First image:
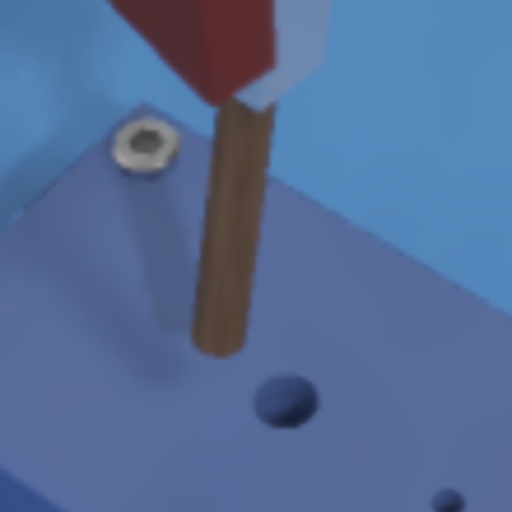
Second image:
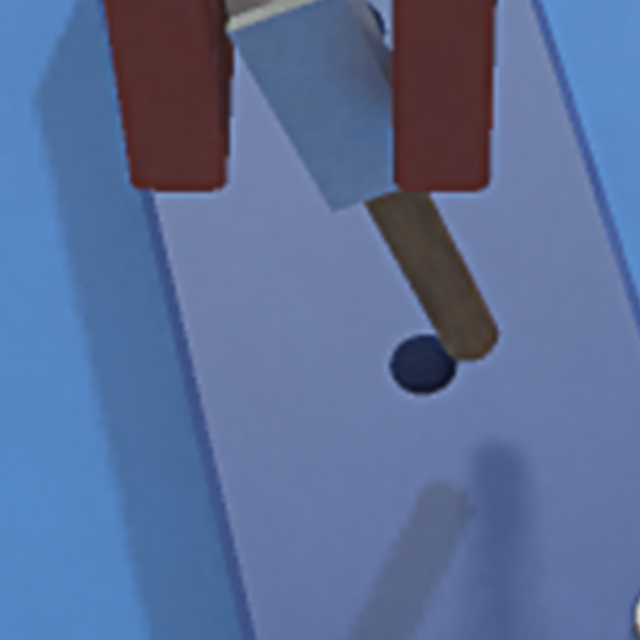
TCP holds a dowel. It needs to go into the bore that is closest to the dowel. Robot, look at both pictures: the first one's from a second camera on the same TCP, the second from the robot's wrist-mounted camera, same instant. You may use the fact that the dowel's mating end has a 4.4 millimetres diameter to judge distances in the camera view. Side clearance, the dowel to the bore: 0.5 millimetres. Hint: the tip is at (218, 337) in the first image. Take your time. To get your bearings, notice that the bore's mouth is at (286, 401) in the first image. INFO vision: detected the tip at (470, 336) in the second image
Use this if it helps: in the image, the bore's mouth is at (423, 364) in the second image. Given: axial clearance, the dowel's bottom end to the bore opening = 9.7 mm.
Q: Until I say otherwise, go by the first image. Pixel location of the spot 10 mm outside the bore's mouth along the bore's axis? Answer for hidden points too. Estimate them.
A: (281, 329)

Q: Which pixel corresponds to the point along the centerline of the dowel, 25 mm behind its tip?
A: (247, 100)

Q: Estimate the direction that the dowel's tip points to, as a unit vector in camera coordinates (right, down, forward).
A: [-0.12, 0.74, 0.66]

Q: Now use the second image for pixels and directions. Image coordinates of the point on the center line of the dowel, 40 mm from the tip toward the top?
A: (322, 60)

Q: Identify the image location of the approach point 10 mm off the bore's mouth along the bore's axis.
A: (415, 304)

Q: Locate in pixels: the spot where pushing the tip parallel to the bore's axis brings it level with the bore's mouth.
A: (476, 393)

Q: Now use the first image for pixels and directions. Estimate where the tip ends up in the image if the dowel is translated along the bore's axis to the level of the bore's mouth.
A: (225, 407)

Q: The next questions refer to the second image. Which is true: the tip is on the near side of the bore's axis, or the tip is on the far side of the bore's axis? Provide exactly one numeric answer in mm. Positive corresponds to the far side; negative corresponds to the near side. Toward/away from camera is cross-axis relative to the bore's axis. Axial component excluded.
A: -3.1

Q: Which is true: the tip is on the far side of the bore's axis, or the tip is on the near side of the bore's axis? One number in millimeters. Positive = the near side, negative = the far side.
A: 3.1

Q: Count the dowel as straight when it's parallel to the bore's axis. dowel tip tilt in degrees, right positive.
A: 11

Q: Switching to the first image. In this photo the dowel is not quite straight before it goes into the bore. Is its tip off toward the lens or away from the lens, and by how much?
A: Toward the lens, 7°

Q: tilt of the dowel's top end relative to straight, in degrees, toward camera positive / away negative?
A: -7°
